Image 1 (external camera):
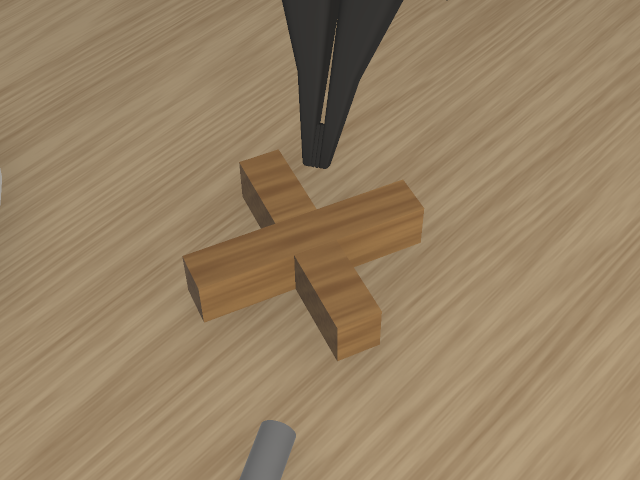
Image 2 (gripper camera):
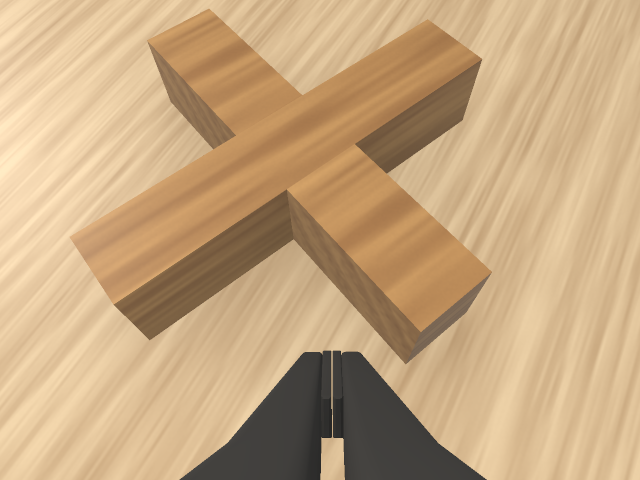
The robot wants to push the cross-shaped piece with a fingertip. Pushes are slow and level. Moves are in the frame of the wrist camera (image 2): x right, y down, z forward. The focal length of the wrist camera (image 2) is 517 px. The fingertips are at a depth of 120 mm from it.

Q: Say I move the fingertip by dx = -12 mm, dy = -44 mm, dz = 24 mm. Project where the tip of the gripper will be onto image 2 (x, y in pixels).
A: (287, 187)

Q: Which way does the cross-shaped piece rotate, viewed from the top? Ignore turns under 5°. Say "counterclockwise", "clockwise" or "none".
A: none

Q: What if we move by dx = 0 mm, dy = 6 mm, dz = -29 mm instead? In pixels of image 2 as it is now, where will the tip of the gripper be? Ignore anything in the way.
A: (335, 443)
